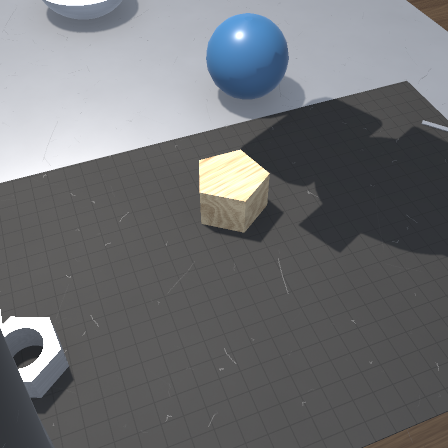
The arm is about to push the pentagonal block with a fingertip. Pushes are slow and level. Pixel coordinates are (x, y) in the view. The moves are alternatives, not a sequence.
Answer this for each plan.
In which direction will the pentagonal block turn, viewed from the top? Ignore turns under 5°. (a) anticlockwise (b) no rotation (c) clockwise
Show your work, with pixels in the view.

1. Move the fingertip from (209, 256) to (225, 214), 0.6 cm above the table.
Center of mass: (230, 191)
The line of the push goes through the center of mass.
That leaves almost no lever to turn it.
Answer: b

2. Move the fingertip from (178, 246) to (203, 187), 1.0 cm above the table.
Center of mass: (230, 191)
Looking along the push, its line passes 2.1 cm left of the center of mass.
Pushing on the left turns it clockwise.
Answer: c
